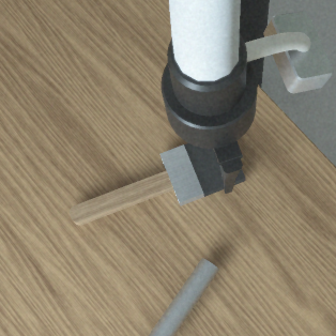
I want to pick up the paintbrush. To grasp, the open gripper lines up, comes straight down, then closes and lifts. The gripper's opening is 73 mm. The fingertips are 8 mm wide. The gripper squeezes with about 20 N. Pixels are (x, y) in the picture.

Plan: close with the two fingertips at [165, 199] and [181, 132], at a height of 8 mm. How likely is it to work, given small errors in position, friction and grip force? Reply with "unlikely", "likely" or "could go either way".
likely
